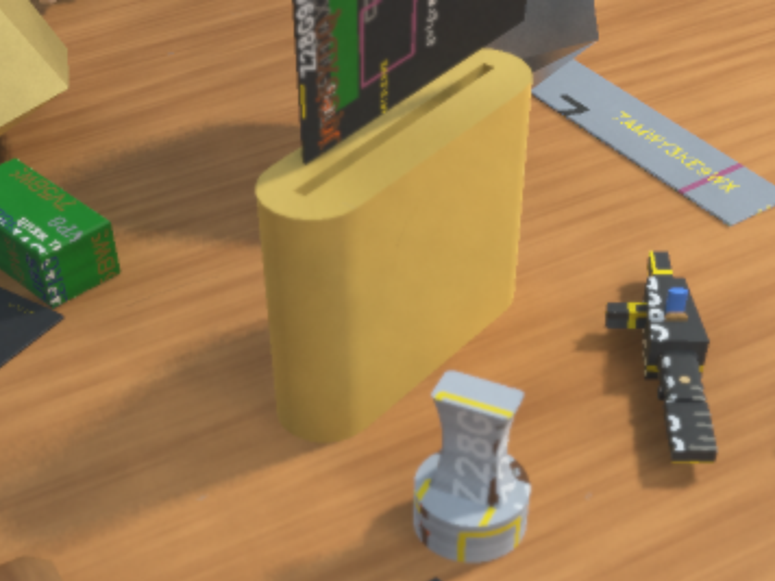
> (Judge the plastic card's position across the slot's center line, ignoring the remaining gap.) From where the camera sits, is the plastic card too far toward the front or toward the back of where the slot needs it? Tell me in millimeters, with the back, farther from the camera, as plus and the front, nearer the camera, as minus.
+4.6 mm
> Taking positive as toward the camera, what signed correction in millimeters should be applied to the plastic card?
+4.6 mm
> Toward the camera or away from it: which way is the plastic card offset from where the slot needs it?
Away
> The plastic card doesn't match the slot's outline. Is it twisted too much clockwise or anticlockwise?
clockwise
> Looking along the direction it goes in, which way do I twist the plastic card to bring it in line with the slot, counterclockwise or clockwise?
Twist it 9° counterclockwise.
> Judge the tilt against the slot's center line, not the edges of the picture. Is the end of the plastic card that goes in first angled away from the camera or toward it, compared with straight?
away
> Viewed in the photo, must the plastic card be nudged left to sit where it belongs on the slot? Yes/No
Yes
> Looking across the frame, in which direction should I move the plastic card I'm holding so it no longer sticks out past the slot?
To the left.
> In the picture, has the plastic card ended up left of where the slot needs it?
No
